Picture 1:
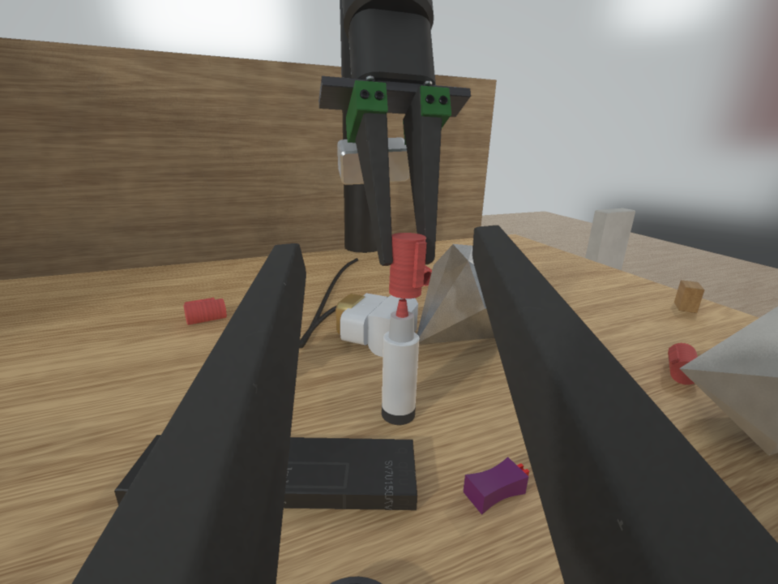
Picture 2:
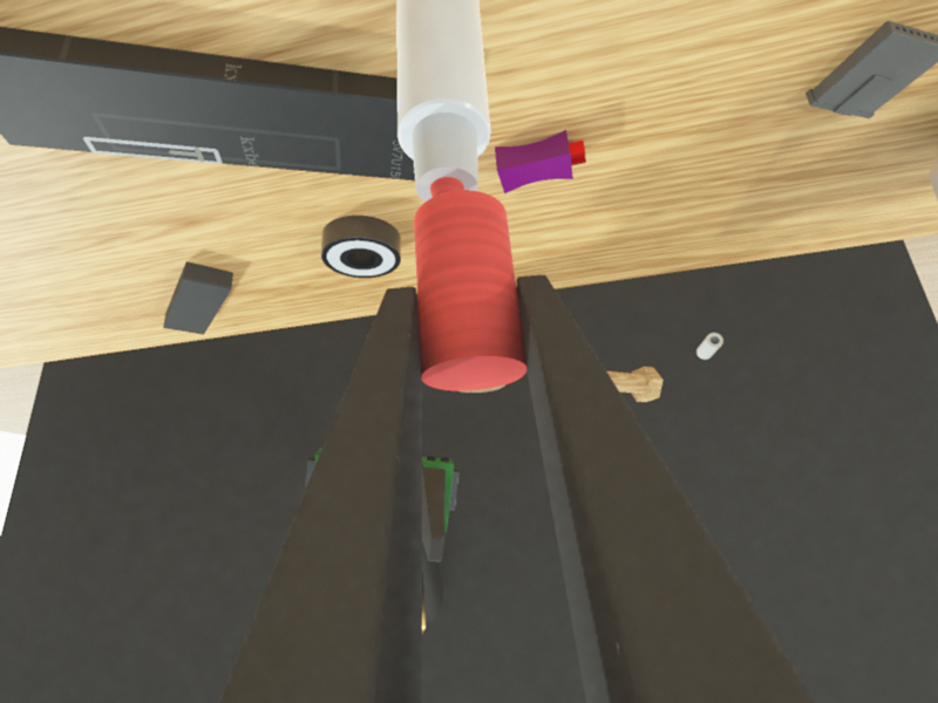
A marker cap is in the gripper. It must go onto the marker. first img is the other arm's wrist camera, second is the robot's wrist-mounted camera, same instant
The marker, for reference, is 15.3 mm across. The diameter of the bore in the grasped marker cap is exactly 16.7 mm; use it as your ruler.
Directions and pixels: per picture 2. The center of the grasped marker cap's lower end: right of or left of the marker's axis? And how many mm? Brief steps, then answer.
Leading end at (460, 219), marker at (448, 224)
Gap along the axis ≈ 2.4 mm
Pushed straight on, it lands at (459, 210)
Its miss has a component of 11.7 px right
Scale that way ≈ 4.7 px/mm
Offset = 11.7 / 4.7 = 2.5 mm
=> 2.5 mm right
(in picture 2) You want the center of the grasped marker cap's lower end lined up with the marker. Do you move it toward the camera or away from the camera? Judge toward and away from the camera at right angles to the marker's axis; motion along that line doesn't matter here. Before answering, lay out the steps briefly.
Picture 2: leading end at (460, 219), marker at (448, 224)
Picture 1: leading end at (405, 293), marker at (402, 300)
Let g be the gap along the axis, d the offset away from picture 2's camera, and s the offset to the right in picture 2
s ≈ 2.5 mm
In picture 2 it looks -0.8 mm out along the axis: 0.82 g + 0.57 d - 0.01 s = -0.8
In picture 1 it looks 4.2 mm out along the axis: 0.92 g - 0.37 d + 0.1 s = 4.2
Solving: g = 2.4 mm, d = -4.8 mm
=> Away
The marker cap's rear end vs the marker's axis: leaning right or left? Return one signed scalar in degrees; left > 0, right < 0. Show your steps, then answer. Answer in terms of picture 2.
Leading end at (460, 219)
30 mm back along its center line: (472, 354)
If it were straight, that would be at (468, 355)
The difference has a component of 4.0 px right
At about 5.38 px/mm, that's 4.0 / 5.38 = 0.7 mm
Its rear end leans asin(0.7 / 30) = 1° that way, so its leading end points left
=> -1
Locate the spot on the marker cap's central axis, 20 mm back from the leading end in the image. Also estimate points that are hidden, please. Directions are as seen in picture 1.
(407, 260)
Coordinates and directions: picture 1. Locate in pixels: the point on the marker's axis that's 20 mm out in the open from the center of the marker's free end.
(404, 267)
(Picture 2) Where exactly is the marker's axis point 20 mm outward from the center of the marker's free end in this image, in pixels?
(453, 307)
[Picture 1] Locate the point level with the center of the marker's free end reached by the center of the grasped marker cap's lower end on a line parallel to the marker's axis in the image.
(404, 296)
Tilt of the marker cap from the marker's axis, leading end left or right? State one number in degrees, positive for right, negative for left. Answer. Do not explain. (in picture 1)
-1
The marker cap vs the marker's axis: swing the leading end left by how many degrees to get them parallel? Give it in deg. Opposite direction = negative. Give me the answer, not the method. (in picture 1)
-1
